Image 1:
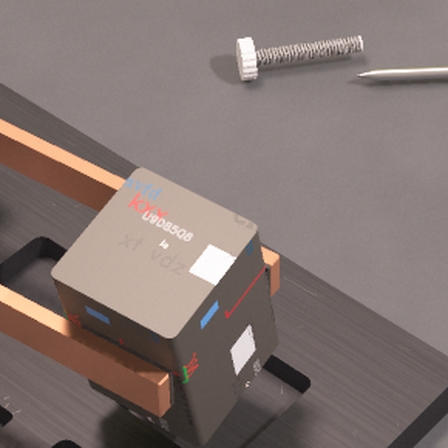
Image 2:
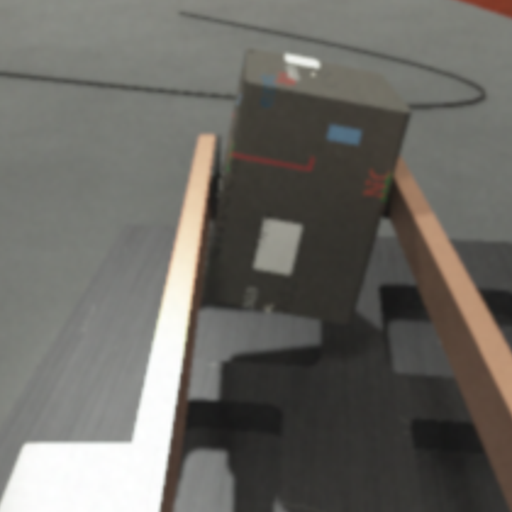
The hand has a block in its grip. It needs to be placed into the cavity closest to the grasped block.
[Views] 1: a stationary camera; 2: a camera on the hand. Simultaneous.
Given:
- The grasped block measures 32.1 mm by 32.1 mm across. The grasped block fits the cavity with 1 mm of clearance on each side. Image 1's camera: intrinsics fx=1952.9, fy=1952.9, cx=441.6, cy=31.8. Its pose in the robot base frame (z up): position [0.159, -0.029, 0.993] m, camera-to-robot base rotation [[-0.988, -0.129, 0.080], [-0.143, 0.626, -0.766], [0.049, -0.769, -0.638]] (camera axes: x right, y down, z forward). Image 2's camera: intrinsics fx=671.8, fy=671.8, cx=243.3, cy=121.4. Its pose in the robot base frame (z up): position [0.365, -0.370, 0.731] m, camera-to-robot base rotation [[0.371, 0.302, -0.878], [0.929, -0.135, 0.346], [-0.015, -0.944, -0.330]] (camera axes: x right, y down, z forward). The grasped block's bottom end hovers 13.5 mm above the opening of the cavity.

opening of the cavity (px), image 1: [213, 389]
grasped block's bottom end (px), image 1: [185, 362]
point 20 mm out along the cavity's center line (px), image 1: [210, 332]
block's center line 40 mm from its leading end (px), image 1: [159, 267]
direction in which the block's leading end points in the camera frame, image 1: [0.03, 0.63, 0.77]
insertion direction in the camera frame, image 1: [-0.05, 0.77, 0.64]
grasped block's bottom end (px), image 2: [274, 272]
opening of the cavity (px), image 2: [249, 314]
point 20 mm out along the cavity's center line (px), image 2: [248, 241]
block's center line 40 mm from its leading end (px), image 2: [313, 108]
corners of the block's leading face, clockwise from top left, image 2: [209, 228], [334, 251], [353, 326], [200, 299]
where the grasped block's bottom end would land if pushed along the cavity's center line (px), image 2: [274, 322]
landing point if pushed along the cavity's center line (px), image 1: [187, 400]
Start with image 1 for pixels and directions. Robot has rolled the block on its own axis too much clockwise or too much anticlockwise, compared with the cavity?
anticlockwise
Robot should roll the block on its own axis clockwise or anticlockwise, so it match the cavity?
clockwise
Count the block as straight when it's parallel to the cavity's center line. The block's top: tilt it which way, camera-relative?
Away from the camera.
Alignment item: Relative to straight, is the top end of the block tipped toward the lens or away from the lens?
The top end is tipped 10° toward the lens.
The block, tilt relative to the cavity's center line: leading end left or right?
right
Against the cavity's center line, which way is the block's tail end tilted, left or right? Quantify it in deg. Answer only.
left, 6 degrees
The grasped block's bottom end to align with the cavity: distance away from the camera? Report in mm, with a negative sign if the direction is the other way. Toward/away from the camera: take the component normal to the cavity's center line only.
+2.7
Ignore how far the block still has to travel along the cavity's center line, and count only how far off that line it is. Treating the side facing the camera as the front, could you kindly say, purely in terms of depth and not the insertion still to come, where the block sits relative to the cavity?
In front of it
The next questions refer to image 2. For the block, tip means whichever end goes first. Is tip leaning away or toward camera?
toward
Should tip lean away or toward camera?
away
